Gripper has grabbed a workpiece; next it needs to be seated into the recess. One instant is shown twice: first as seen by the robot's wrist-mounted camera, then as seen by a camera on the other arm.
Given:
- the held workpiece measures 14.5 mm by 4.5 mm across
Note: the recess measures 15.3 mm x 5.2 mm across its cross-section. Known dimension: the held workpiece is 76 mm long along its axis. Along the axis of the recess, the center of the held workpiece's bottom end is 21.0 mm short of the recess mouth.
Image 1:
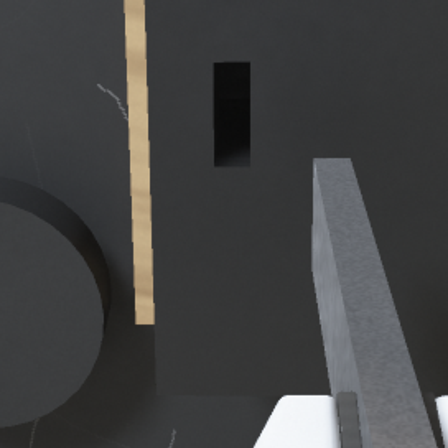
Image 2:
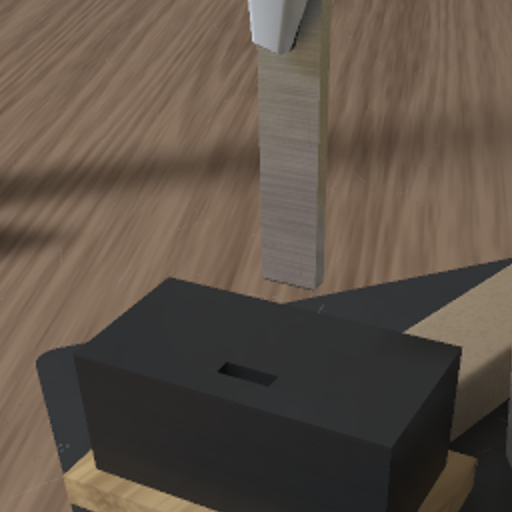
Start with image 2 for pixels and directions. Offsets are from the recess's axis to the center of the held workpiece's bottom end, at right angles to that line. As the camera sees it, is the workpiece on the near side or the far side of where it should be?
the far side
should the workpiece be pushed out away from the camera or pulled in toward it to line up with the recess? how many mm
pulled in toward the camera, 7.6 mm
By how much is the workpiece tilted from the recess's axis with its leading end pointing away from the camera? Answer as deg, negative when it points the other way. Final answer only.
-0.2
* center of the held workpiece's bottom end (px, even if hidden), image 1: (330,210)
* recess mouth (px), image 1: (232,115)
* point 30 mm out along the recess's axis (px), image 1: (228,183)
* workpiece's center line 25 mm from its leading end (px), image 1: (348,294)
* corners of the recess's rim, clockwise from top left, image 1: (212,62), (250,62), (250,166), (214,166)
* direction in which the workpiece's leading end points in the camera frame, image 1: [0.02, -0.33, 0.94]
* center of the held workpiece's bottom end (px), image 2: (292,282)
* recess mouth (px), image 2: (247,374)
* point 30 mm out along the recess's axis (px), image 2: (241,265)
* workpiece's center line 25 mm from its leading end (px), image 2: (292,181)
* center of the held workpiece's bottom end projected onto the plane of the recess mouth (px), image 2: (293,356)
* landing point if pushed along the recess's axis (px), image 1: (320,160)
